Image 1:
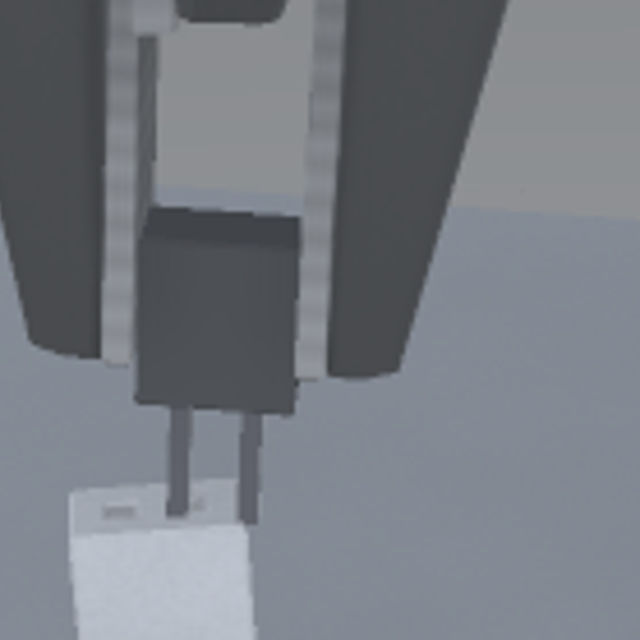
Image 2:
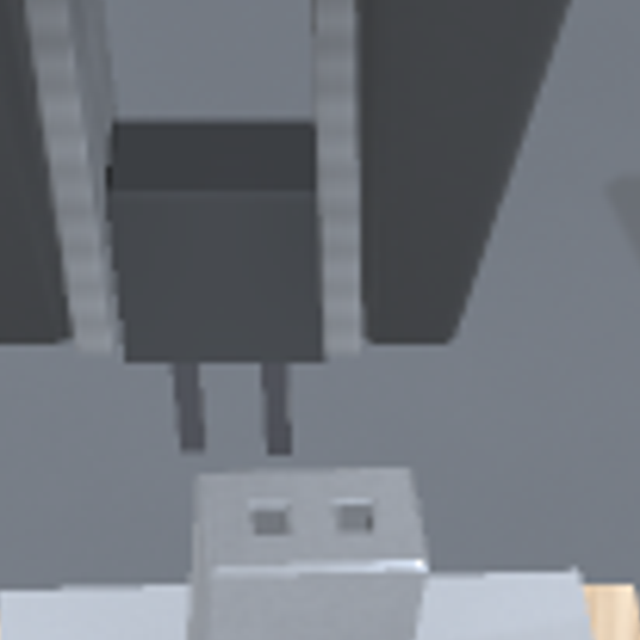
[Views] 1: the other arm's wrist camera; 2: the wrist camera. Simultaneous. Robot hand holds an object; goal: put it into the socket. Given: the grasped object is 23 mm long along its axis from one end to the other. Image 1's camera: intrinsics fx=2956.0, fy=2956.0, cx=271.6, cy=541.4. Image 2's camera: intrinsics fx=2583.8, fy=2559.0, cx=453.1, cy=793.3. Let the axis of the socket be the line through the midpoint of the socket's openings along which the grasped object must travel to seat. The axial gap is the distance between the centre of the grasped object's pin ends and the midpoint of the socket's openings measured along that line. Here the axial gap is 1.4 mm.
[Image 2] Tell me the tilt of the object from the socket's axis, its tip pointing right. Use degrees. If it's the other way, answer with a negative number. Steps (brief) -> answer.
Tip at [236, 444]
20 mm back along its center line: [217, 193]
If it were straight, that would be at [257, 194]
The difference has a component of 40.1 px left
At about 18.92 px/mm, that's 40.1 / 18.92 = 2.1 mm
Its upper end leans asin(2.1 / 20) = 6° that way, so its tip points right
=> 6
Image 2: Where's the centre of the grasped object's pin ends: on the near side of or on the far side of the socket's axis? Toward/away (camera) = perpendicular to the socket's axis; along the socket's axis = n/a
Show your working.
Image 2: tip at [236, 444], socket at [313, 516]
Image 1: tip at [212, 516], socket at [156, 506]
Let g be the gap along the axis, d the offset away from image 2's camera, and s the offset to the right in image 2
s ≈ -4.9 mm
In image 2 it looks 3.7 mm out along the axis: 0.65 g + 0.76 d + 0.02 s = 3.7
In image 1 it looks -1.0 mm out along the axis: 0.88 g - 0.46 d + 0.1 s = -1.0
Solving: g = 1.4 mm, d = 3.8 mm
=> Far side
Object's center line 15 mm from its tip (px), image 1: [220, 328]
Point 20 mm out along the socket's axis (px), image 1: [133, 258]
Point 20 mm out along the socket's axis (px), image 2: [343, 273]
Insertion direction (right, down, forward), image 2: [-0.12, 0.56, 0.82]
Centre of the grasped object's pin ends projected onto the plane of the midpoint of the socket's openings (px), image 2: [235, 459]
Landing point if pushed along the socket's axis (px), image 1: [214, 532]
